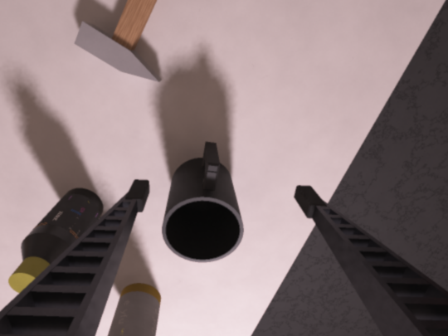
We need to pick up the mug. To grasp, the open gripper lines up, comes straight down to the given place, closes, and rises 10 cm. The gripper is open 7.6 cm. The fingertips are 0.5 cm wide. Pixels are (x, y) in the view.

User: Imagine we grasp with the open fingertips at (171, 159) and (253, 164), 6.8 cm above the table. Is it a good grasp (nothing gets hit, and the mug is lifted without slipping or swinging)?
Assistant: Yes.
